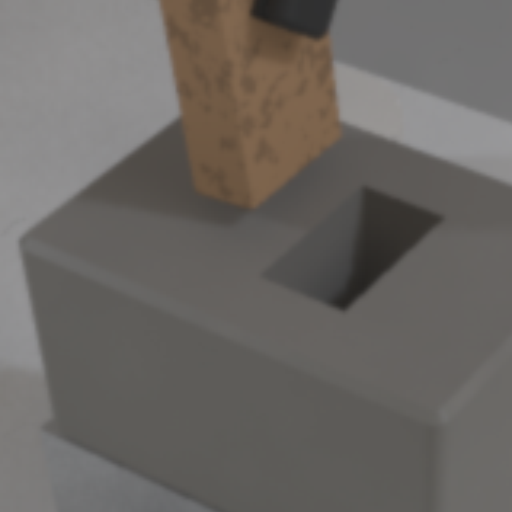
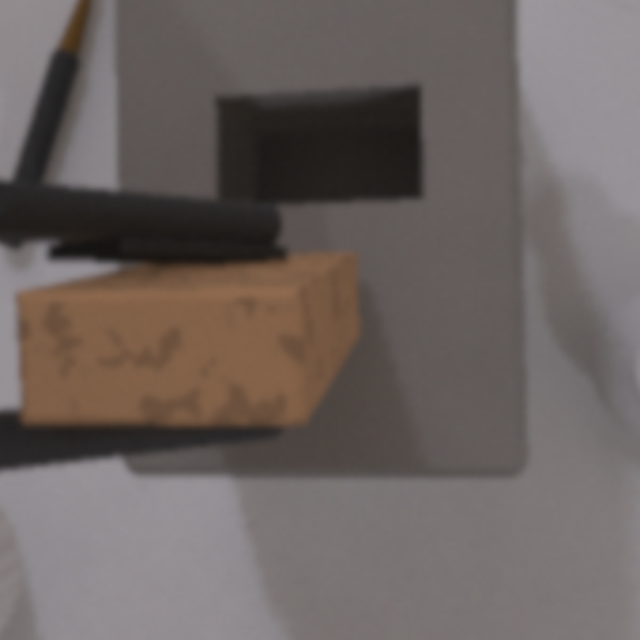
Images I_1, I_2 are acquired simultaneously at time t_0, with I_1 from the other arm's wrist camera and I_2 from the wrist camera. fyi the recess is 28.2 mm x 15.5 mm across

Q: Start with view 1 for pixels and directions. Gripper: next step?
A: Swing the gripped workpiece's tail end 5° right and 3° to the near side, pivoting on its tip. Move the gripped workpiece 12.4 mm right and 17.1 mm to the near side. Then push it straight in.

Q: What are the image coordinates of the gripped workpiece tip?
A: (270, 167)

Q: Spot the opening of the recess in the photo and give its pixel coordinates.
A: (353, 246)

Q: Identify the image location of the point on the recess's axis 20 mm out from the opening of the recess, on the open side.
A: (351, 127)

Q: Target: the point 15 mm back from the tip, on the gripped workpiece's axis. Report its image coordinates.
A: (256, 76)

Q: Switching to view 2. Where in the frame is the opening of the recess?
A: (317, 147)

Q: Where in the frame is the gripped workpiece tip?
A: (269, 294)

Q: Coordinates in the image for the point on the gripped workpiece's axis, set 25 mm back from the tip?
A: (237, 313)

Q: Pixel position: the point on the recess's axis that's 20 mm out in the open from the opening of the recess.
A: (299, 122)

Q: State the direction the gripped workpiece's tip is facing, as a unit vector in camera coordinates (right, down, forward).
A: [0.19, -0.09, 0.98]

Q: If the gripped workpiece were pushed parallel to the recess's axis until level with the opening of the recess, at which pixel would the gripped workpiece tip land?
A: (272, 295)

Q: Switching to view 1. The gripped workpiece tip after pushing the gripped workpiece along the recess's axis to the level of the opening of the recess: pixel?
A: (271, 182)
